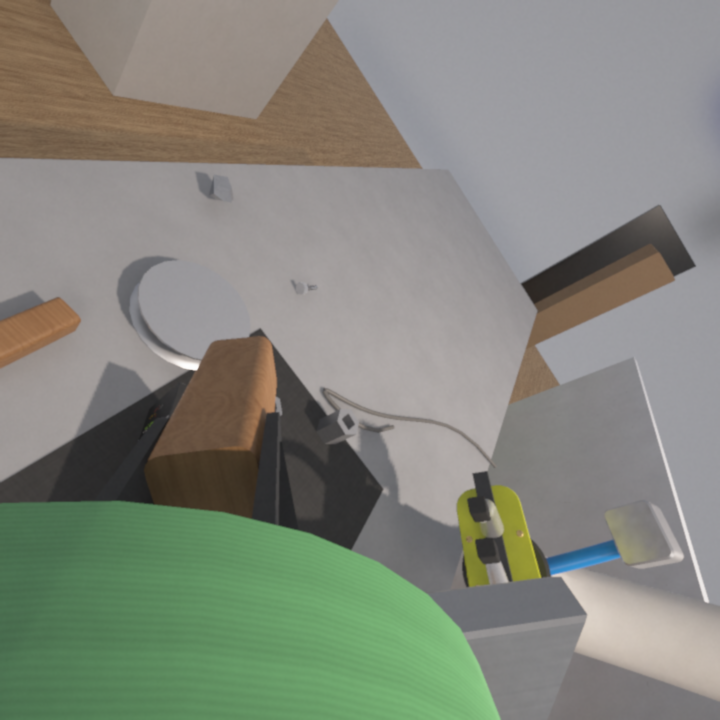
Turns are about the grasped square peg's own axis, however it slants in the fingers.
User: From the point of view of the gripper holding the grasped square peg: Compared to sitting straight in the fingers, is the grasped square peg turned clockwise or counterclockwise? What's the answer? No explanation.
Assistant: Counterclockwise
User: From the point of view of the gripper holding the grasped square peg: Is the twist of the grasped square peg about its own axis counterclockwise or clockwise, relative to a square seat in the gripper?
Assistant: Counterclockwise
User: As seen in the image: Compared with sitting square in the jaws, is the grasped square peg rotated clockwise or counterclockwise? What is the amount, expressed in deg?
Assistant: 4.6 deg counterclockwise
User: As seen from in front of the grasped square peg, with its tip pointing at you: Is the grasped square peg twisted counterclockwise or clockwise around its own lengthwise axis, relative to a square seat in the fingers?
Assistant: Clockwise
